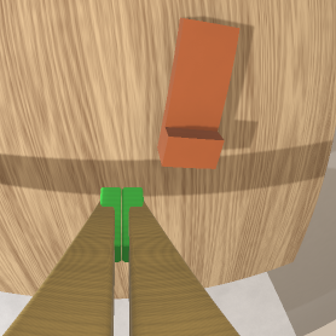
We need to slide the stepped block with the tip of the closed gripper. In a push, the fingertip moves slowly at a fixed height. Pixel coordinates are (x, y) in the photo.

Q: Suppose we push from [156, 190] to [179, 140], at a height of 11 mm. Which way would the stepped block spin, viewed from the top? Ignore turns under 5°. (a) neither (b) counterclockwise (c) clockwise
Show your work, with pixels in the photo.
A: In the photo, it goes mostly up.
The center of mass is at [196, 105].
The push's line passes through the center of mass.
Pushing up, through the center of mass, slides it with almost no turn.
Answer: a
